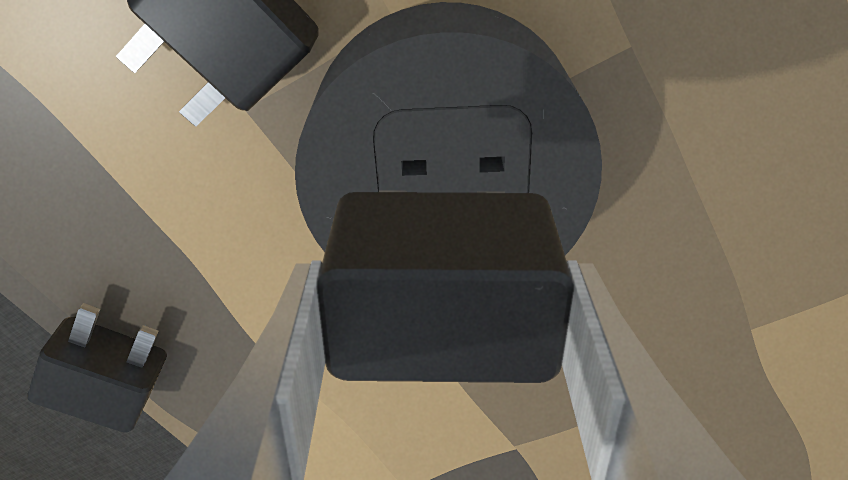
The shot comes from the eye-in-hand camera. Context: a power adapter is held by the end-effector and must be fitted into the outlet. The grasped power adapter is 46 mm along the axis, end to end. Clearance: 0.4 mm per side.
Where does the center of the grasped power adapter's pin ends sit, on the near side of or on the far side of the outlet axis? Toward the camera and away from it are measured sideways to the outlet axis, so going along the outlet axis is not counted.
near side
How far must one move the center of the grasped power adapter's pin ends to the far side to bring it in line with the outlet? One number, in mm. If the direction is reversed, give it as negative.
10
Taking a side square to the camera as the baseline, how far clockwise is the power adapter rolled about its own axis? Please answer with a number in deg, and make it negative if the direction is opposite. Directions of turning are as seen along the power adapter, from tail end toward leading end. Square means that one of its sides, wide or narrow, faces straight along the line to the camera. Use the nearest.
2
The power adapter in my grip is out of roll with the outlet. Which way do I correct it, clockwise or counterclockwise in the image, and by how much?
Counterclockwise, by 3°.
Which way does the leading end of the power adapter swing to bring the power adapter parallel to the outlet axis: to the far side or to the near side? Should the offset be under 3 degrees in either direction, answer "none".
none
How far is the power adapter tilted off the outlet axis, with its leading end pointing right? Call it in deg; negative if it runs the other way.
1
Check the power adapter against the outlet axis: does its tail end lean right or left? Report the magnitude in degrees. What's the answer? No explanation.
left, 1 degree
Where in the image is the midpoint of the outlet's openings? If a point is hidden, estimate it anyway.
(453, 166)
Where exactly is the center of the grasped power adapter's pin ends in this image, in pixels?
(441, 197)
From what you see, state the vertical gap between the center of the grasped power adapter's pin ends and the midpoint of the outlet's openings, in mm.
35 mm
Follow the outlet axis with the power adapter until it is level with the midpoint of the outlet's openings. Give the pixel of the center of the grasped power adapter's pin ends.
(438, 135)
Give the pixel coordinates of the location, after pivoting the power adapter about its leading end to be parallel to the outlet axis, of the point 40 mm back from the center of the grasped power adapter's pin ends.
(447, 309)
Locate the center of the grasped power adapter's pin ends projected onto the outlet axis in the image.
(458, 232)
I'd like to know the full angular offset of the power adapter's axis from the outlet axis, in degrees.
1 degree
